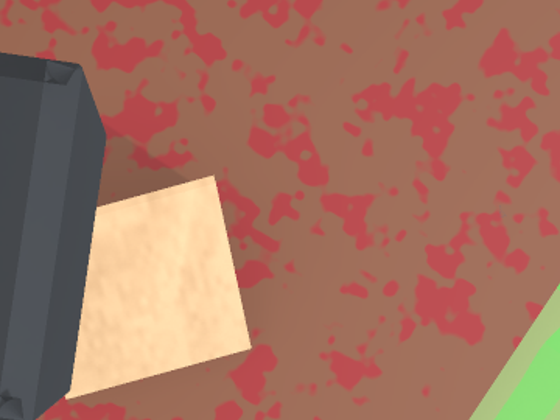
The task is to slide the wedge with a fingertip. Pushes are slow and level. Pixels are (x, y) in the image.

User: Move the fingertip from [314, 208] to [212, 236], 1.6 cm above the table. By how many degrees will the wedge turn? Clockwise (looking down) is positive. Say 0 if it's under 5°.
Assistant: 0
